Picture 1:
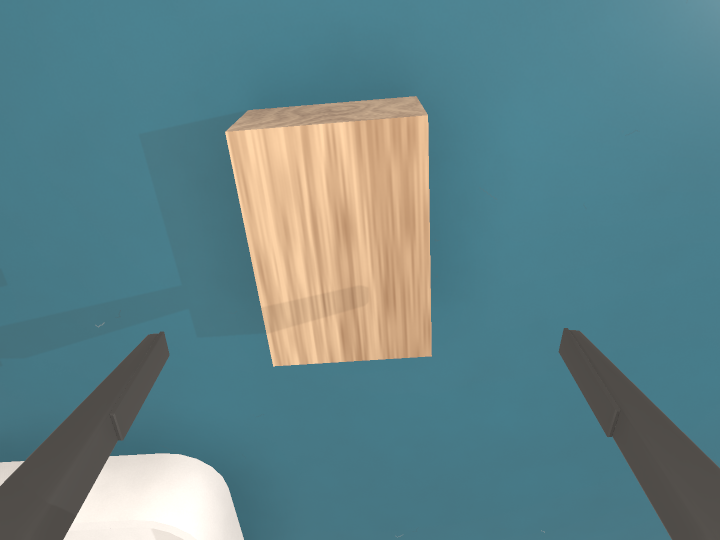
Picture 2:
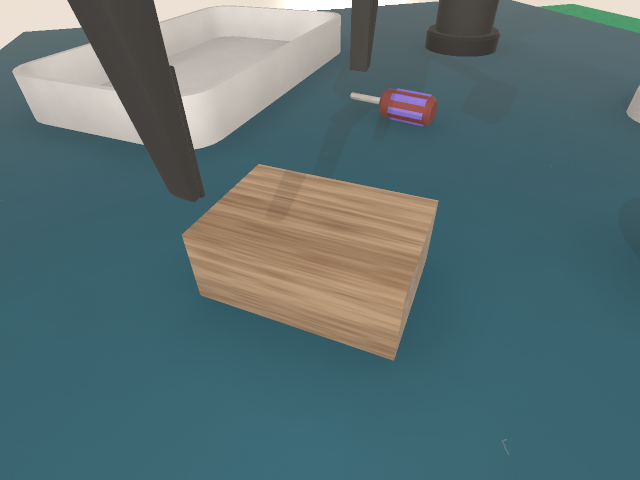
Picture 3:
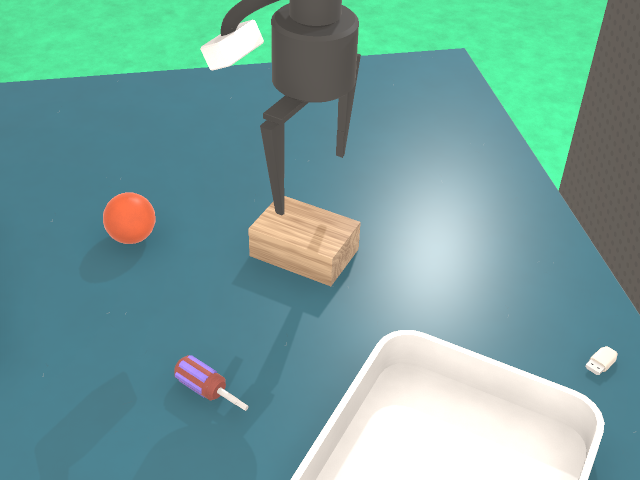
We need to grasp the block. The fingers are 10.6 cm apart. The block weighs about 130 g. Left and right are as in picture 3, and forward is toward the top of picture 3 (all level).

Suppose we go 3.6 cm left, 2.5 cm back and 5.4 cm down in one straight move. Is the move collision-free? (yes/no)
no
